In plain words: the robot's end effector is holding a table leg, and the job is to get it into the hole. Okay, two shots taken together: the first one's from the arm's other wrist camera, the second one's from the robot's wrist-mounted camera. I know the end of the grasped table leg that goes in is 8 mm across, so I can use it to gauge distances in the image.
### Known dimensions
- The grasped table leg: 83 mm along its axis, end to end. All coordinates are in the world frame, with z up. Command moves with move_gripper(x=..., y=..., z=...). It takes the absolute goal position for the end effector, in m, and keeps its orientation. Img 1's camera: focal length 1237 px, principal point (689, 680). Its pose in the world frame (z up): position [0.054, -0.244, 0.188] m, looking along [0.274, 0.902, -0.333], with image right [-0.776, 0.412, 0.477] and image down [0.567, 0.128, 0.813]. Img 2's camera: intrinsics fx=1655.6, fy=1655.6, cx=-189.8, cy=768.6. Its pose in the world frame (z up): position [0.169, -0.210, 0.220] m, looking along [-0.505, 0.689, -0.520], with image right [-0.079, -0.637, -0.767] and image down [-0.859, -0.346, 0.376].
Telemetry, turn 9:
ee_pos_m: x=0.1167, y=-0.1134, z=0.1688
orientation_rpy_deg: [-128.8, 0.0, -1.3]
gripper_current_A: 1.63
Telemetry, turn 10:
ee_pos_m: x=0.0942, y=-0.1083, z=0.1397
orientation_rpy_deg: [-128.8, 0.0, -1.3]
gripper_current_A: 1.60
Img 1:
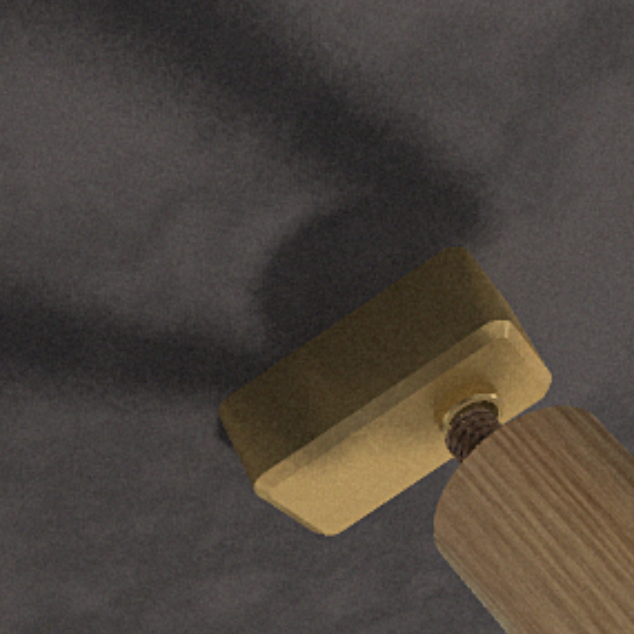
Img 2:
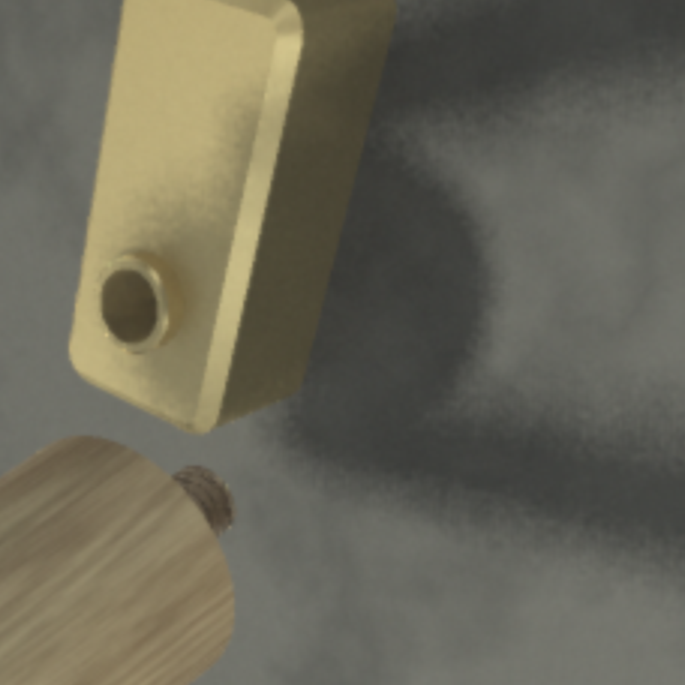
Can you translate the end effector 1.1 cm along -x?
move_gripper(x=0.0832, y=-0.1083, z=0.1397)
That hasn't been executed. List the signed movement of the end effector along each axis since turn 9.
x=-0.0225, y=0.0051, z=-0.0291
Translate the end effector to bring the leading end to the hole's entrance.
move_gripper(x=0.1038, y=-0.0779, z=0.1167)
